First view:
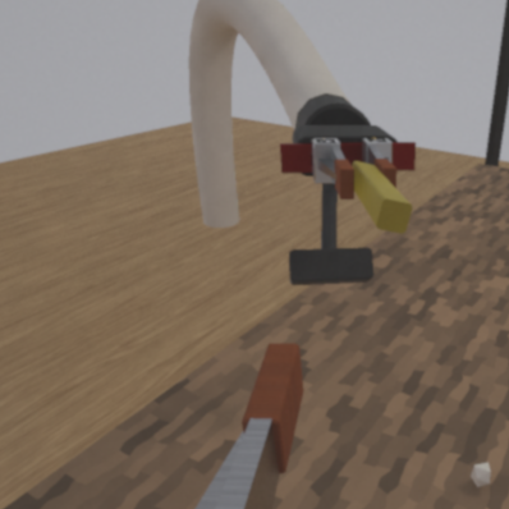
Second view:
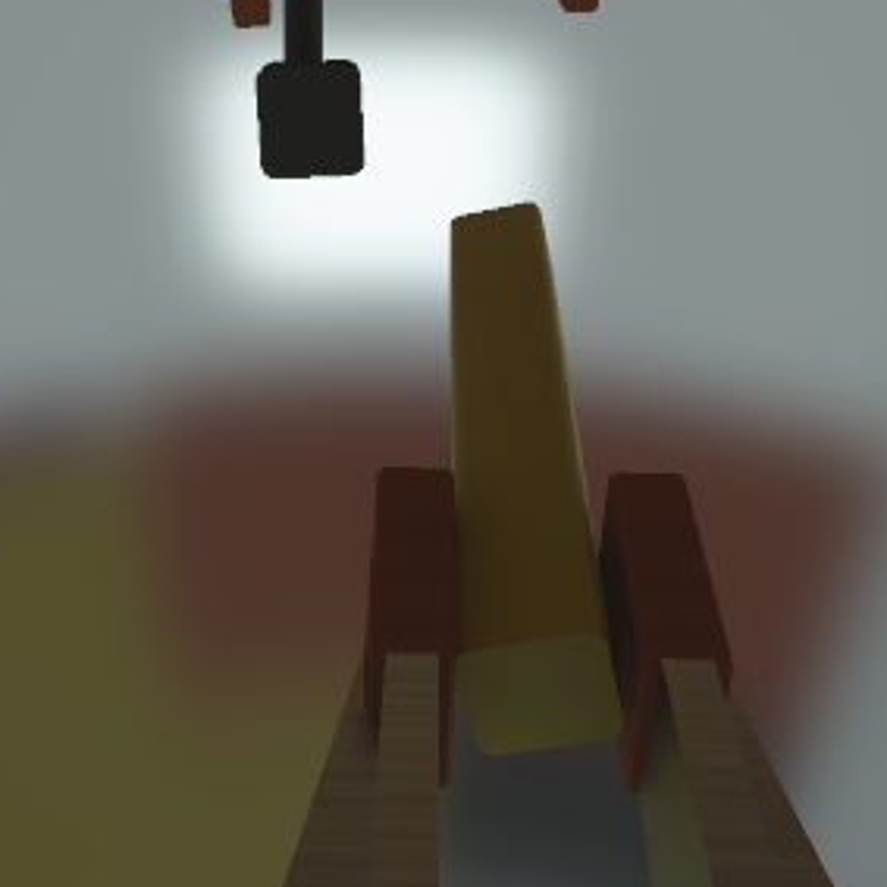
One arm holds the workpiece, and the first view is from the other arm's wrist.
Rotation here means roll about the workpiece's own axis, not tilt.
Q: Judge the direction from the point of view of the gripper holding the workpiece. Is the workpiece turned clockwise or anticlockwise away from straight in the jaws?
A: Anticlockwise
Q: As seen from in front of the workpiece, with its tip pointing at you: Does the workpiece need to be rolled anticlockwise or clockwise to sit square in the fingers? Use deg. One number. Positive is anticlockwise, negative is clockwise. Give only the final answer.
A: 14
